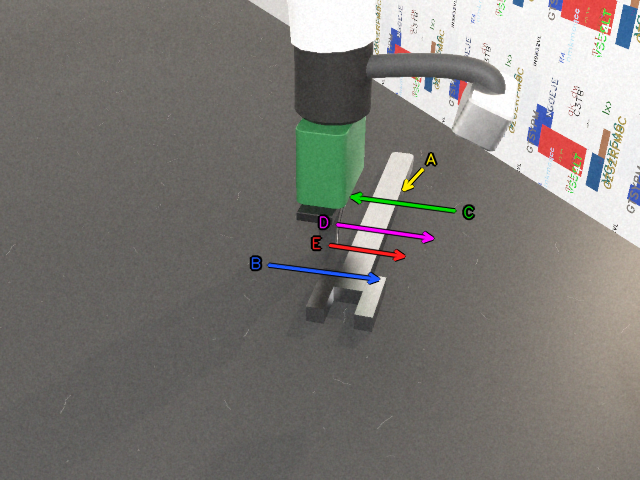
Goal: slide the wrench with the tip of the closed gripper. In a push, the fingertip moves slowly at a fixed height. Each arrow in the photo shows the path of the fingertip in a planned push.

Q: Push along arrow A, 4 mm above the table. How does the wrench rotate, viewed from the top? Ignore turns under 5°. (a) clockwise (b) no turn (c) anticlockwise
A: b
